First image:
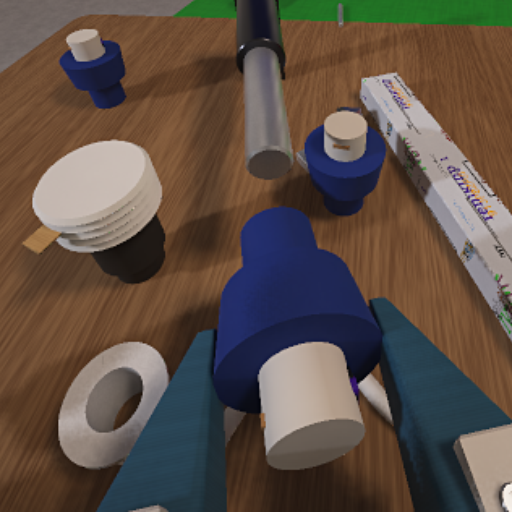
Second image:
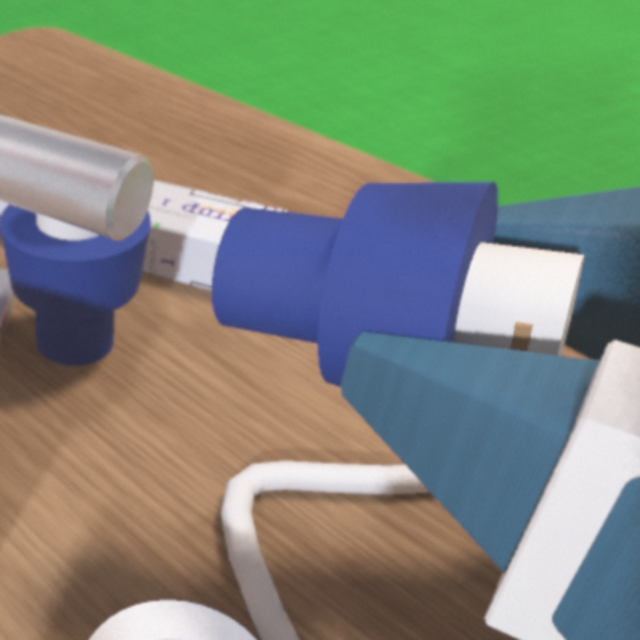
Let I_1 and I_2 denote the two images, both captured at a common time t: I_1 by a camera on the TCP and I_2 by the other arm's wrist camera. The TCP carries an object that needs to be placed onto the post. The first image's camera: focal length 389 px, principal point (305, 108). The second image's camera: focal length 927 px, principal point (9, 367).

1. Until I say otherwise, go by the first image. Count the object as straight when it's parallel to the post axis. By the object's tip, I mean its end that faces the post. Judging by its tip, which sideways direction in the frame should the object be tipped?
Right
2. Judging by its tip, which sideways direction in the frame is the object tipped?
Left
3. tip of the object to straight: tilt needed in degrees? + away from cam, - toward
-8°
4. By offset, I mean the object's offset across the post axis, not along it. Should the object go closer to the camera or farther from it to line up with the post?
Closer
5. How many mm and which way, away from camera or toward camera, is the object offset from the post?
7.1 mm away from the camera.
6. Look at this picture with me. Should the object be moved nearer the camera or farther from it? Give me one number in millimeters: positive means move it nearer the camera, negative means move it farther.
+7.1 mm
